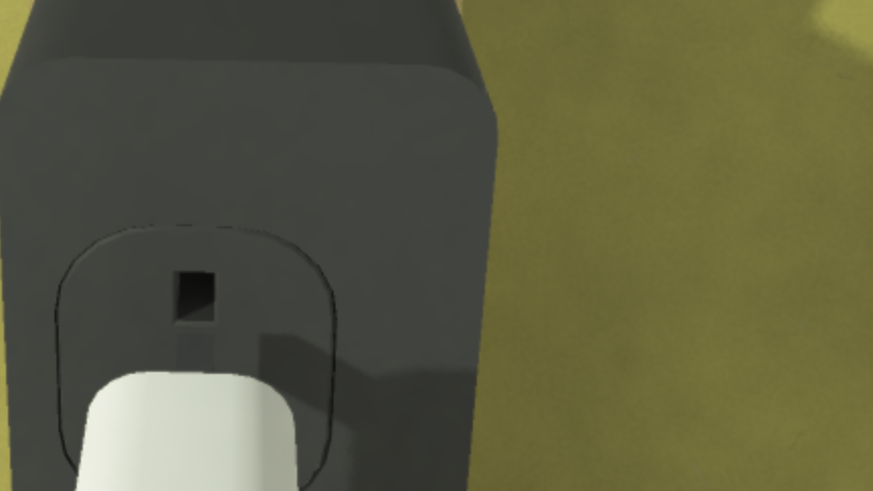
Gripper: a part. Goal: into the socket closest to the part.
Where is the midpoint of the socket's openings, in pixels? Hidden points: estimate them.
x=195, y=376

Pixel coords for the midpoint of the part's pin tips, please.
x=195, y=433

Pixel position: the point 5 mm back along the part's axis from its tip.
x=193, y=463

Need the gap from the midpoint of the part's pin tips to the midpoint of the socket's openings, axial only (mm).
7.7 mm

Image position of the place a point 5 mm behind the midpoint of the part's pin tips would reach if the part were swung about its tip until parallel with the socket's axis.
x=193, y=462

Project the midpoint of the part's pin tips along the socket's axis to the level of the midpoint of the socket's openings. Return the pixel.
x=197, y=390

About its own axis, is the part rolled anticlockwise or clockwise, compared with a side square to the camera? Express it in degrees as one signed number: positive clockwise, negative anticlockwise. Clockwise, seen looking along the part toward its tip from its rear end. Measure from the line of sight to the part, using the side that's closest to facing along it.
-2

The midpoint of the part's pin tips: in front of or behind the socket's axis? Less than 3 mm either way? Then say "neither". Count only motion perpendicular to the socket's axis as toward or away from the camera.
neither

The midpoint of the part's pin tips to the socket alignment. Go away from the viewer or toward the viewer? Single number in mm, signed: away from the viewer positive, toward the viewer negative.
-2.1

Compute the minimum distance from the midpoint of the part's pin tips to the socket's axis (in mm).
2.1 mm
